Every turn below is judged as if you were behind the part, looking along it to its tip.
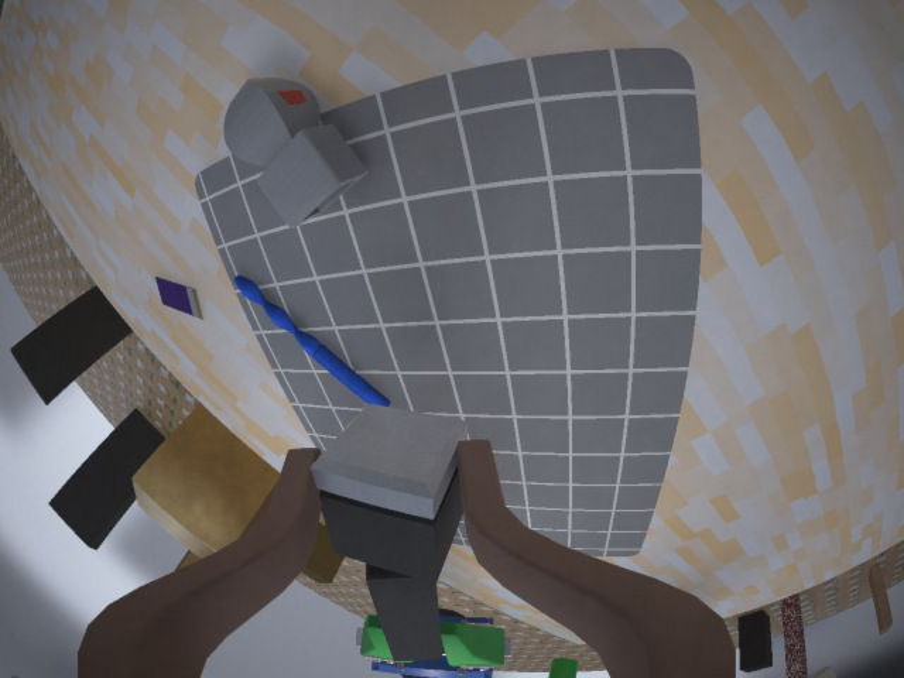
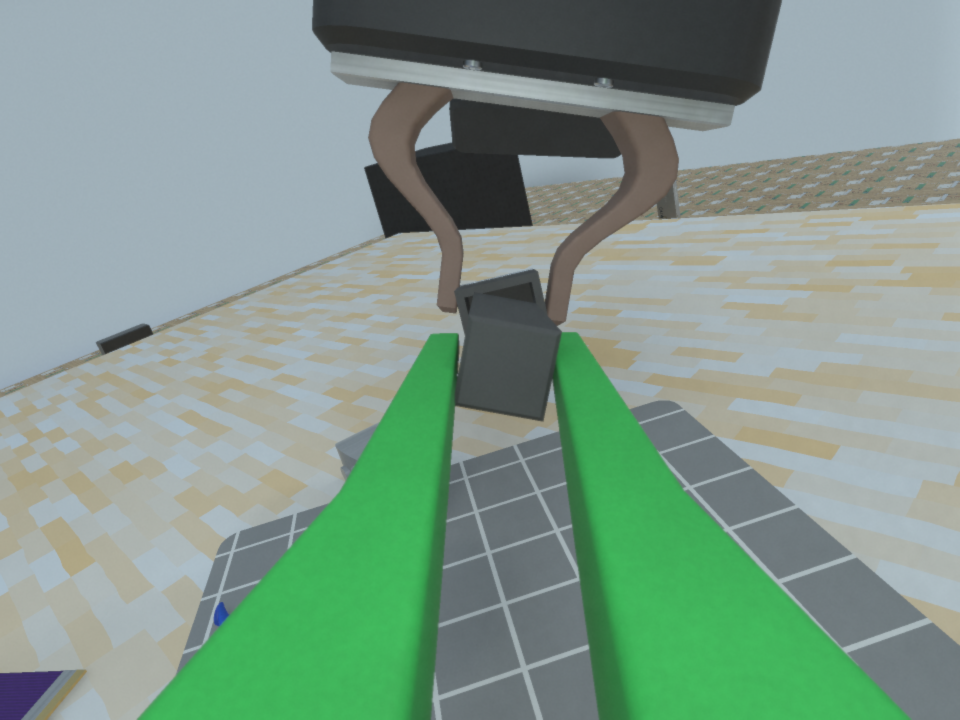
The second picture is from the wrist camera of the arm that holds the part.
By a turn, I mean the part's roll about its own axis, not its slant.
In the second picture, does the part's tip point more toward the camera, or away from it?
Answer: Away
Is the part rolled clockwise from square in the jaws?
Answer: Yes
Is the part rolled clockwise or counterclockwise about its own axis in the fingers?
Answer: Clockwise
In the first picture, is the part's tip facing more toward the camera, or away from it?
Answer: Toward
